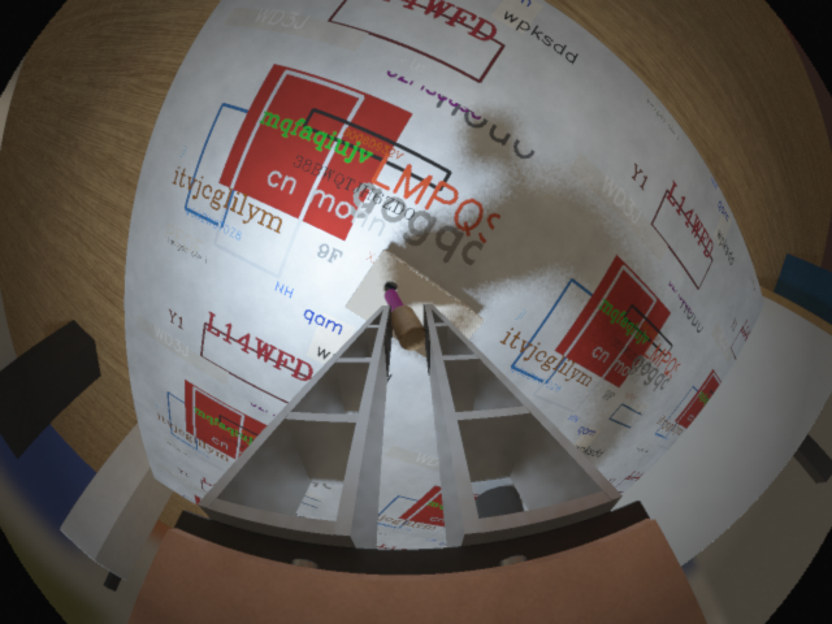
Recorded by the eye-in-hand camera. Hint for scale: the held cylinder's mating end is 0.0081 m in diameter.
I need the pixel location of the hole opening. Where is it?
(390, 288)

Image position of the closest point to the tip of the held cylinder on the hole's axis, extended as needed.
(390, 291)

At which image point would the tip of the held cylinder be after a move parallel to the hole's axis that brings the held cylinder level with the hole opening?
(390, 291)

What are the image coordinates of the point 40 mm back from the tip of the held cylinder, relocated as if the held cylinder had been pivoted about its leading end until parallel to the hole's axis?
(385, 322)

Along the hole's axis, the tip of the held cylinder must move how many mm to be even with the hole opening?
Can't tell exactly at this size: roughly 0 to 13 mm. A closer look would settle it.

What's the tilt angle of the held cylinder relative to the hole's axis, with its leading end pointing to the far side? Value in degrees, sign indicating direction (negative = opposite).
-7

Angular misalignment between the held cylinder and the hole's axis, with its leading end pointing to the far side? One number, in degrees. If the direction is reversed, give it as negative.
-7

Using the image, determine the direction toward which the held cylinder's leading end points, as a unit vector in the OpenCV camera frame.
[-0.32, -0.52, 0.79]

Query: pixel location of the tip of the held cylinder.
(390, 294)

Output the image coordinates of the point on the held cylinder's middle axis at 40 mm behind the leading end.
(410, 333)

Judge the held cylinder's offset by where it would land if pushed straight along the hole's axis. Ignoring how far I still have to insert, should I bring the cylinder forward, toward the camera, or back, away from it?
I should bring it forward.

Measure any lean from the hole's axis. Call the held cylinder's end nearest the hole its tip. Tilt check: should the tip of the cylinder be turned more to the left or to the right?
right

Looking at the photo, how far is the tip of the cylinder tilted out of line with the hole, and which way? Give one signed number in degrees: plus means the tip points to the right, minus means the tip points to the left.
-19°
